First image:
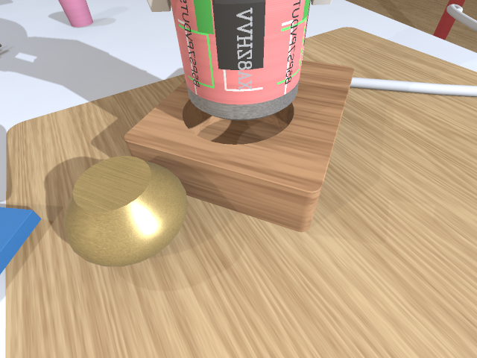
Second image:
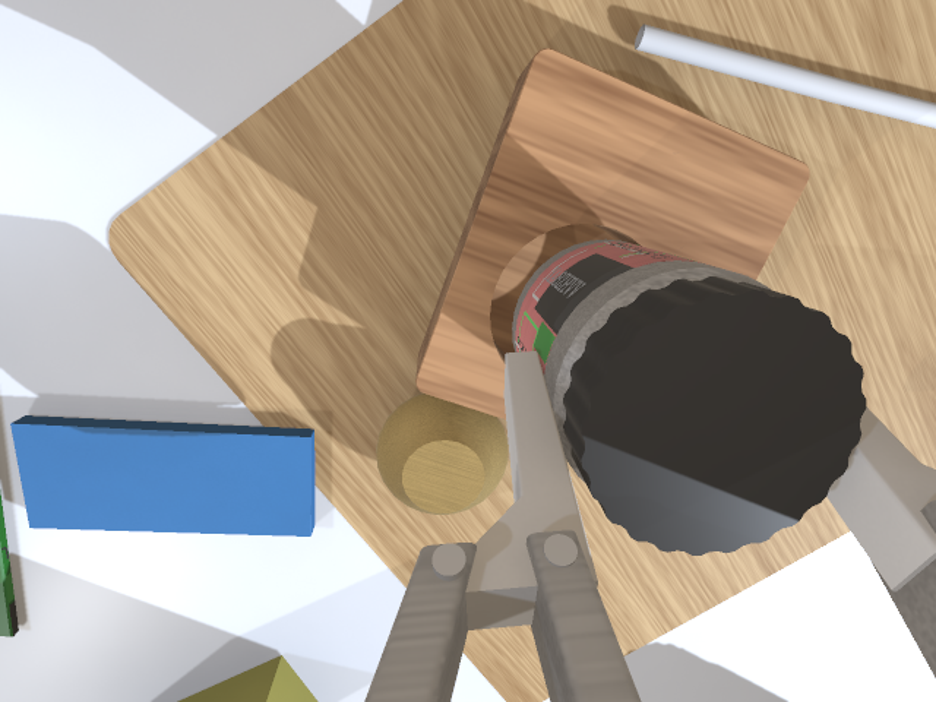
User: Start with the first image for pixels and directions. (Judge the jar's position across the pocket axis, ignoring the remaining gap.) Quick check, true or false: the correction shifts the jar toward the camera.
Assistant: False
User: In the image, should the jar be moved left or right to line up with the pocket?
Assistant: Left
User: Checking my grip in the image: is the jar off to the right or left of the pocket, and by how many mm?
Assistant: Right, 2.4 mm
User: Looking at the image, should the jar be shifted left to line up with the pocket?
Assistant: Yes
